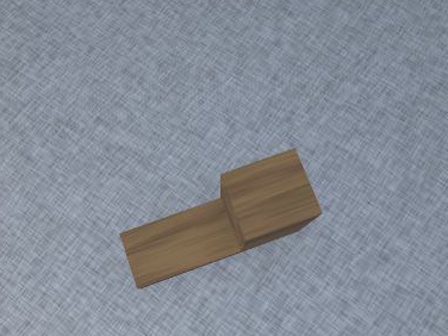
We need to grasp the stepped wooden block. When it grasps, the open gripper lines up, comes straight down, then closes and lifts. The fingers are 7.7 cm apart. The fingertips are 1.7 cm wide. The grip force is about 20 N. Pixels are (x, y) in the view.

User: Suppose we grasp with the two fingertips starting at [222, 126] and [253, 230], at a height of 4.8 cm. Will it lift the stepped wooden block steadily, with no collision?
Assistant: No.
